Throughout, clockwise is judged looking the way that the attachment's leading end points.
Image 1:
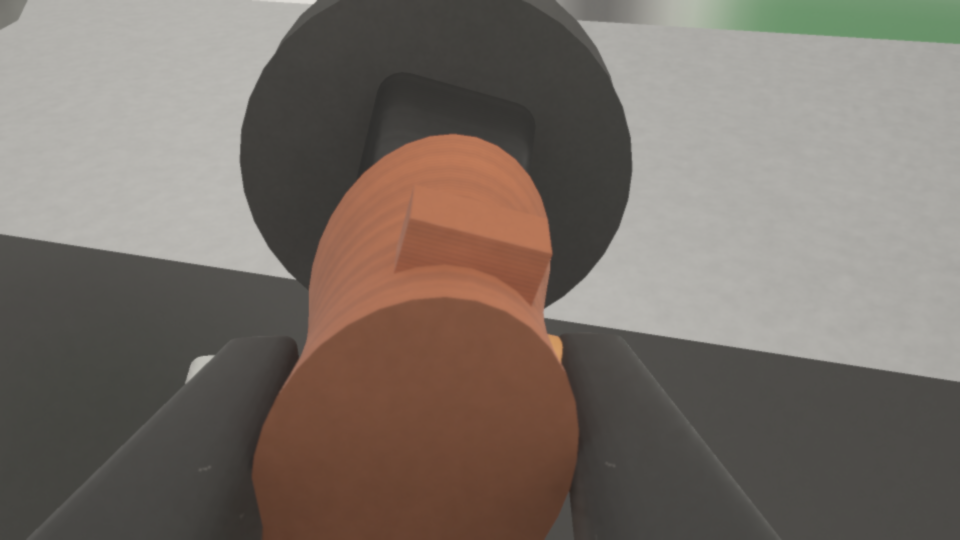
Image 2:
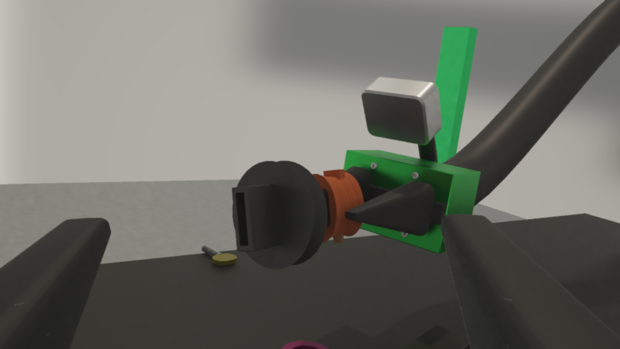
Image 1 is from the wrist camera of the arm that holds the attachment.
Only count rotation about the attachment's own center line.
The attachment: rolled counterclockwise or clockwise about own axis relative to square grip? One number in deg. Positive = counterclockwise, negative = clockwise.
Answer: -17
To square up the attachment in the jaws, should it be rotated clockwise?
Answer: no
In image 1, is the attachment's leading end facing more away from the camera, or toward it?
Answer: away
